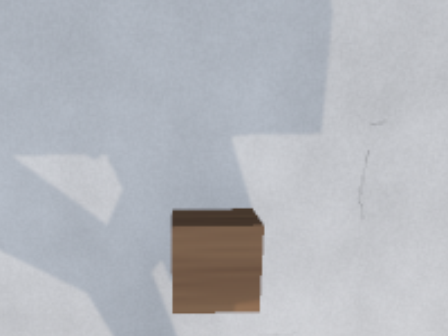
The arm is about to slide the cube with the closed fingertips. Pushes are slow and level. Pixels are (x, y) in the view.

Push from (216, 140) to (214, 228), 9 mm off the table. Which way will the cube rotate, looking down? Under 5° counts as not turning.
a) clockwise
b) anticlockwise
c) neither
c

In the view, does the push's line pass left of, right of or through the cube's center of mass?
Through it

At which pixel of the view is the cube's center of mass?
(214, 259)
